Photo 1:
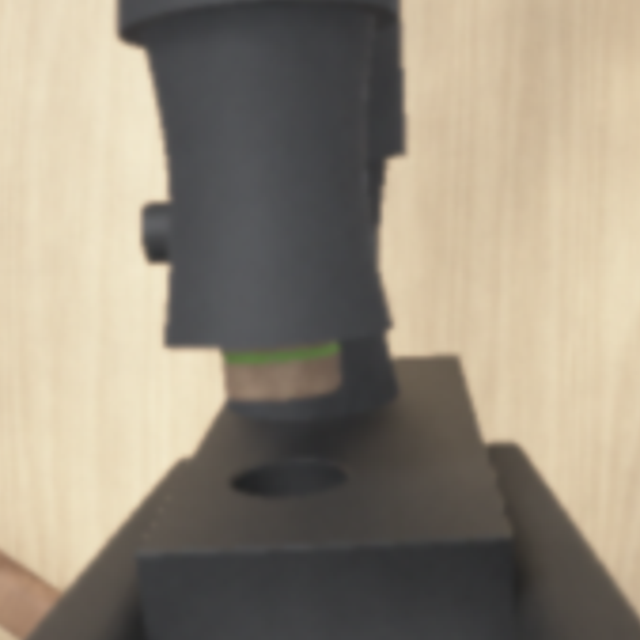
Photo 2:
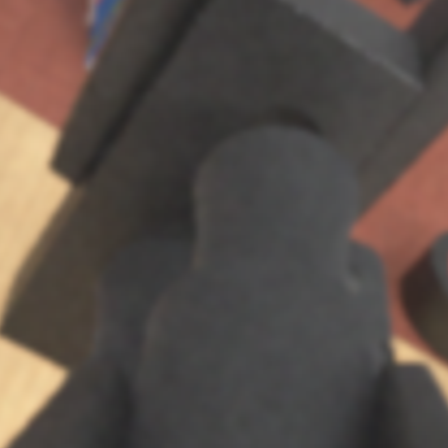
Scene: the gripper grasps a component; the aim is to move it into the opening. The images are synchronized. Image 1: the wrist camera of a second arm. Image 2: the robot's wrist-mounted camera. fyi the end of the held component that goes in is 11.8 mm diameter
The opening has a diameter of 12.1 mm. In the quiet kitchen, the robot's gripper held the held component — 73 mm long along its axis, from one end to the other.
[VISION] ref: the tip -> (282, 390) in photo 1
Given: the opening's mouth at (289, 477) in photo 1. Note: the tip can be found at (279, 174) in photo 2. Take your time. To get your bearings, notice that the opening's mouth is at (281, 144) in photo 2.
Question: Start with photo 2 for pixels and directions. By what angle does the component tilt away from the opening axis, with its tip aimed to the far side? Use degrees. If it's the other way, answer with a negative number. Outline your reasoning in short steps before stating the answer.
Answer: If it were straight, the component would be seen about 30° from end-on
It's seen about 35° from end-on
Its rear end leans 35 - 30 = 5° to the far side, so its tip points to the near side
Final answer: -5
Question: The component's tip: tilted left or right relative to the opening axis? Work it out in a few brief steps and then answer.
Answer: Tip at (279, 174)
50 mm back along its center line: (254, 428)
If it were straight, that would be at (268, 401)
The difference has a component of 12.1 px left
At about 8.91 px/mm, that's 12.1 / 8.91 = 1.4 mm
Its rear end leans asin(1.4 / 50) = 2° that way, so its tip points right
Final answer: right
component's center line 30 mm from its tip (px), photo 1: (261, 91)
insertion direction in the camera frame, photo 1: [0.04, 0.97, 0.24]
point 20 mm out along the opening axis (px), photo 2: (277, 214)
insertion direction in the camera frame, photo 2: [-0.03, -0.57, 0.82]
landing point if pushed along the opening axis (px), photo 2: (281, 144)
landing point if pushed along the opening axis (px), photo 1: (289, 477)
